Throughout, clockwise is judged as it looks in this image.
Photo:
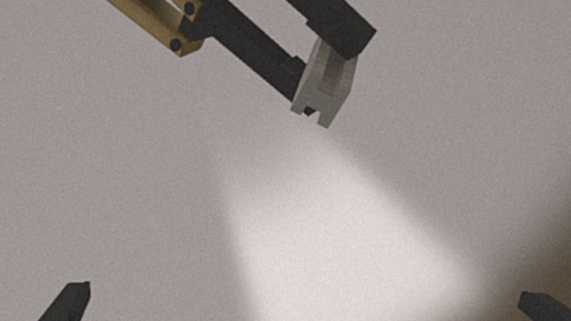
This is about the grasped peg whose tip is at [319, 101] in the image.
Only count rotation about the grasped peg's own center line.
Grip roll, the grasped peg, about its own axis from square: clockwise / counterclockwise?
counterclockwise
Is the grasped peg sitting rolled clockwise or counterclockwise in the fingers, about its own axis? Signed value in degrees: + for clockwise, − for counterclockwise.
-4.8
